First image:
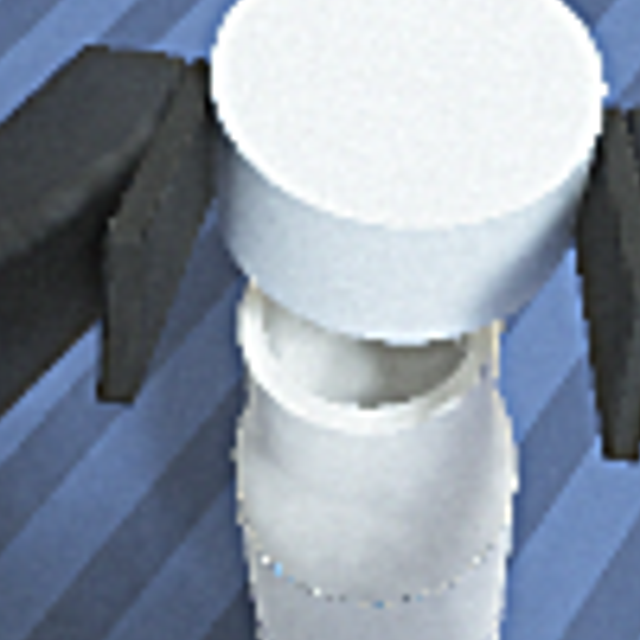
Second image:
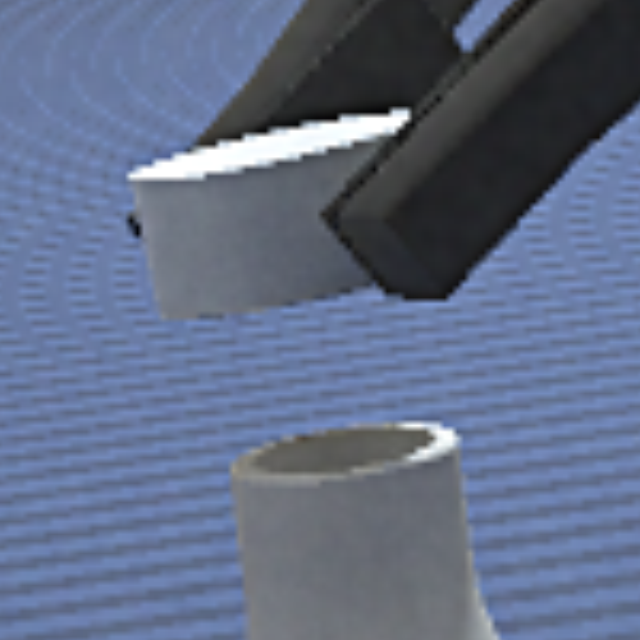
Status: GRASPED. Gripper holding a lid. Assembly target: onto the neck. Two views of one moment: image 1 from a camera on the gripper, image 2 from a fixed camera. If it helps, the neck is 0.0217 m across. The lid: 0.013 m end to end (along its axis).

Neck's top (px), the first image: (370, 314)
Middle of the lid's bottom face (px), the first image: (395, 193)
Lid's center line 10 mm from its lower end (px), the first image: (405, 105)
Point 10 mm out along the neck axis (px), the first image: (368, 245)
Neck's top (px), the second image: (343, 449)
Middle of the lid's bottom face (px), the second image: (302, 285)
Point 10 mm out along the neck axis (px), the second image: (330, 345)
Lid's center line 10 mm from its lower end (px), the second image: (281, 181)
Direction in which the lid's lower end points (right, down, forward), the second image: [0.20, 0.98, 0.03]
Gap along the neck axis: 15.8 mm
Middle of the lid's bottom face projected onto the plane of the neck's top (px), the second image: (323, 449)
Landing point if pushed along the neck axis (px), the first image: (396, 307)
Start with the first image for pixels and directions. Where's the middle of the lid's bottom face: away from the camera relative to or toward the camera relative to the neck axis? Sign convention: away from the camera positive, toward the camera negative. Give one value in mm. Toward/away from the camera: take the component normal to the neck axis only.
0.7
